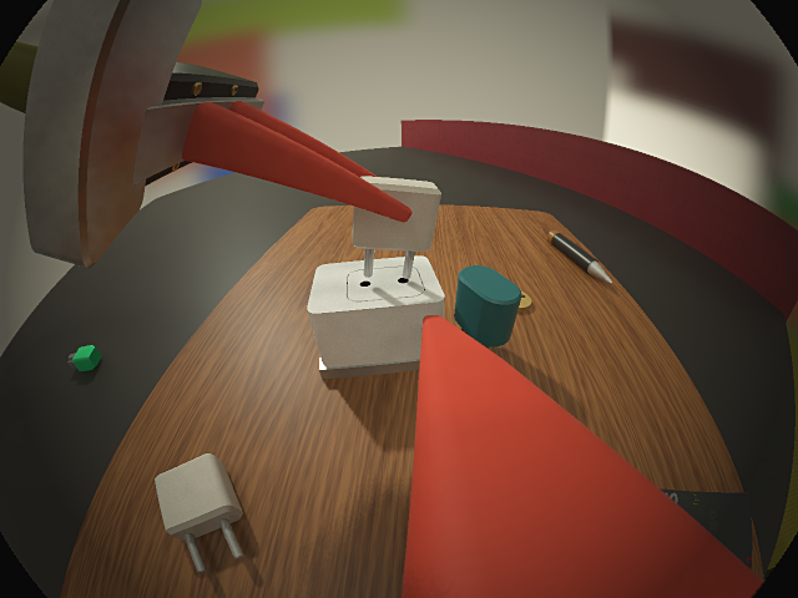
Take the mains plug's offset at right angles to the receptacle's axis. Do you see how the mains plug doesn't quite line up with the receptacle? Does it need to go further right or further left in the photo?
It needs to go further left.

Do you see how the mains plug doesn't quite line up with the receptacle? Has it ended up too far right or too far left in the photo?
It's ended up too far right.

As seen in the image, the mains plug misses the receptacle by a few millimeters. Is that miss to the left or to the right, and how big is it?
To the right, 1.6 mm

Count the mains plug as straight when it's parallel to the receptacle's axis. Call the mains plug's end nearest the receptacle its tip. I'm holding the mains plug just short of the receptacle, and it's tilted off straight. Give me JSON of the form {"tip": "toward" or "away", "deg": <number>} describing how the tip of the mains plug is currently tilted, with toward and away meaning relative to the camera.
{"tip": "away", "deg": 2}

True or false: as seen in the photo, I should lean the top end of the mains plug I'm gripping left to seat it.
True
